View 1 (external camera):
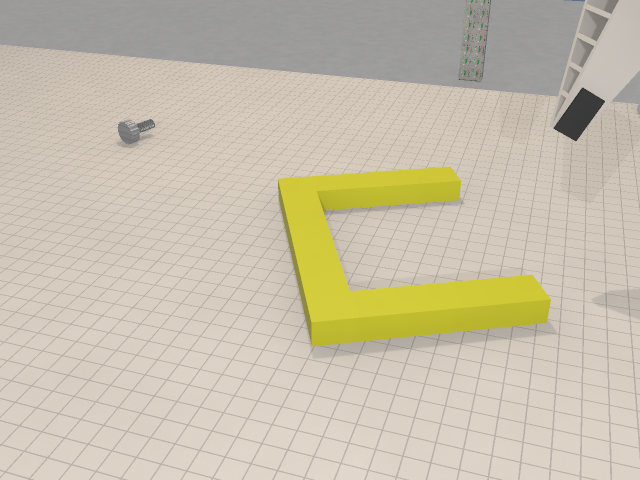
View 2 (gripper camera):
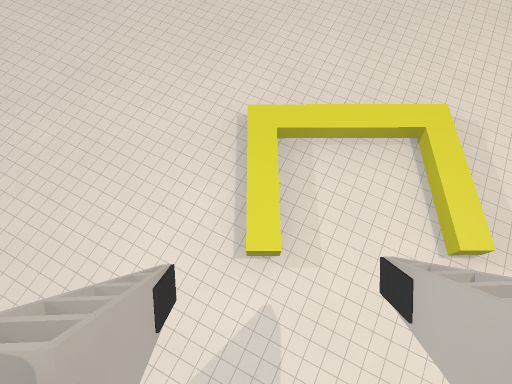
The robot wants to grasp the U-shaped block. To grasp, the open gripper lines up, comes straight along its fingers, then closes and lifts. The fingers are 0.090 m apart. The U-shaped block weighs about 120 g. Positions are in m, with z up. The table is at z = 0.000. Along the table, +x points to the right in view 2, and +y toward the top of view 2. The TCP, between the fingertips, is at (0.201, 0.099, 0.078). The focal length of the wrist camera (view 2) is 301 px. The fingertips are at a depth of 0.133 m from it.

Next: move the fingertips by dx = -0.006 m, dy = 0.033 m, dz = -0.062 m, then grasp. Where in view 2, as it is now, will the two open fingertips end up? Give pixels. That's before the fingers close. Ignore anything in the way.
(195, 243) and (328, 238)

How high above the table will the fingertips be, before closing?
0.016 m

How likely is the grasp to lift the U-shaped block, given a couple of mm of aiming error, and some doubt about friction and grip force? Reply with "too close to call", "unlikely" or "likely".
too close to call
